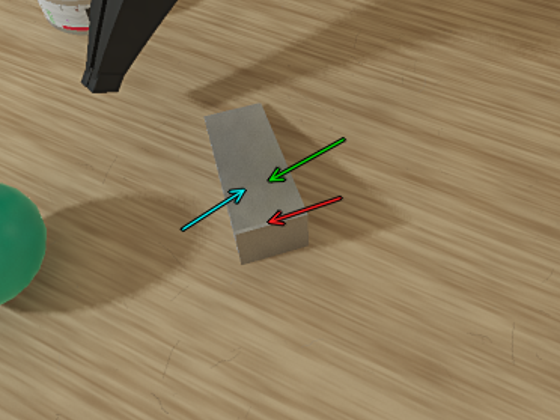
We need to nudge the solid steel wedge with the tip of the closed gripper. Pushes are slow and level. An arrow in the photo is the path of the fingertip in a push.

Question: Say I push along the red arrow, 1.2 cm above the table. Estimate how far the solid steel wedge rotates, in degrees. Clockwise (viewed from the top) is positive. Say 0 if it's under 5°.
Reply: 24

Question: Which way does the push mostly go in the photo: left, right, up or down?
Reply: left

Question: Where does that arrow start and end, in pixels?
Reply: From (340, 198) to (269, 221)
